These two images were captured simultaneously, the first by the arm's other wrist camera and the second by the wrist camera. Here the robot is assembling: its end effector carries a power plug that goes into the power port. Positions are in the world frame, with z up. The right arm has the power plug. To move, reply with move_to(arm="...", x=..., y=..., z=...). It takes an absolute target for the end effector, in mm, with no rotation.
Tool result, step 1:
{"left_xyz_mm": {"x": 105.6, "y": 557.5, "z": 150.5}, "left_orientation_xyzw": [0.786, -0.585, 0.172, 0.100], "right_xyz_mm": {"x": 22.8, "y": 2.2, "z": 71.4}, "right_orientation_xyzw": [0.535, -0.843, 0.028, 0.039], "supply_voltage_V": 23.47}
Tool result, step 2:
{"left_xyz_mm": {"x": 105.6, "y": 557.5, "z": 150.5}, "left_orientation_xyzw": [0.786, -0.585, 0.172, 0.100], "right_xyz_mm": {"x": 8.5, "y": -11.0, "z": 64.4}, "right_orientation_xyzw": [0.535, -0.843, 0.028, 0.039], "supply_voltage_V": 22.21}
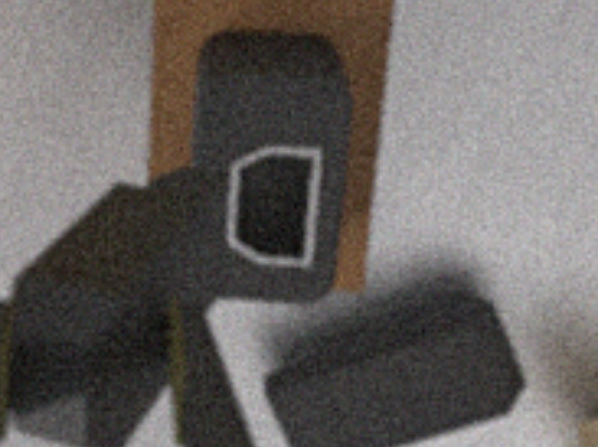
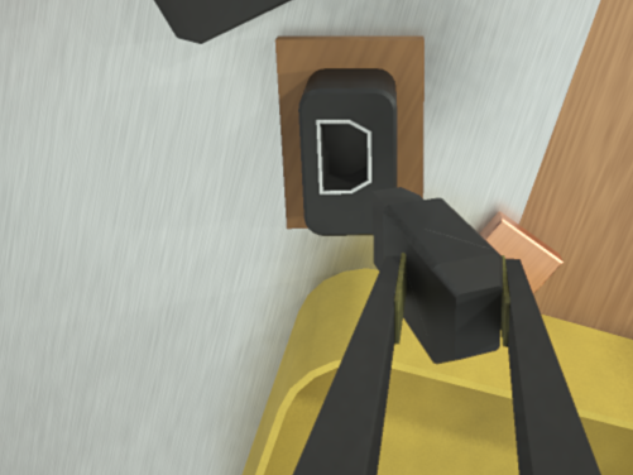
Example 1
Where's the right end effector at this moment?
{"x": 8.5, "y": -11.0, "z": 64.4}

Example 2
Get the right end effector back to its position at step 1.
move_to(arm="right", x=22.8, y=2.2, z=71.4)

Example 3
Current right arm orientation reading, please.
[0.535, -0.843, 0.028, 0.039]
